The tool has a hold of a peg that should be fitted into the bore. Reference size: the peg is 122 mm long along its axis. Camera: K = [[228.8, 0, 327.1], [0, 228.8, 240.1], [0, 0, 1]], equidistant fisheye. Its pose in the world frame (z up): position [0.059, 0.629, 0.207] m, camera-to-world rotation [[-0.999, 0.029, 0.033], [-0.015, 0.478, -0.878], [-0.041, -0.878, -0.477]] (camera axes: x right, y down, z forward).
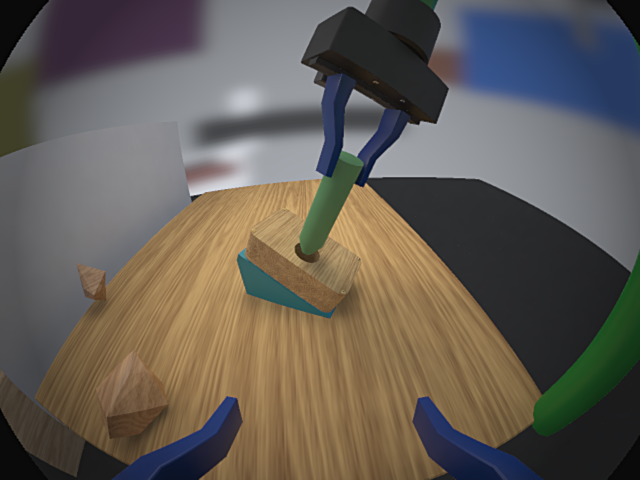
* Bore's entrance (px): (307, 252)
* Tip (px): (307, 250)
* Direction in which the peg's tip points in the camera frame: [-0.35, 0.70, 0.62]
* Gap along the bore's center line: 0.7 mm
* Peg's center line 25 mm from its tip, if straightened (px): (315, 235)
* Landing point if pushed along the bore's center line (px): (306, 251)
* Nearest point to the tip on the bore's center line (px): (307, 251)
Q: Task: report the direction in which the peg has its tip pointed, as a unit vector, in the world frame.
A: [0.39, -0.20, -0.90]
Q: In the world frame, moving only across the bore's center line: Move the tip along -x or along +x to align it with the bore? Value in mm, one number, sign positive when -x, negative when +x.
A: 0.5
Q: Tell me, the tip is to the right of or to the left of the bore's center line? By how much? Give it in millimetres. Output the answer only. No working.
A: Left, 1.0 mm
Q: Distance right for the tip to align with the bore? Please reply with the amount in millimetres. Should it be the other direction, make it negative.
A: 1.0
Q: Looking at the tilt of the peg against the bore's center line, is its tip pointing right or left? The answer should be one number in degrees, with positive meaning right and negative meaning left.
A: 4
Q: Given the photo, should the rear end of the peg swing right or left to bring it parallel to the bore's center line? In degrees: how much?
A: Right, 4 degrees
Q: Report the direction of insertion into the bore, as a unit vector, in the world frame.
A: [0.46, -0.17, -0.87]
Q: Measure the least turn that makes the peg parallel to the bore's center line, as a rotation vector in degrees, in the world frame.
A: [1, -4, 2]
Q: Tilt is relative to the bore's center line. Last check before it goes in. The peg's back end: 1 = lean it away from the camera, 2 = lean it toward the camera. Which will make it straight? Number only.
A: 1
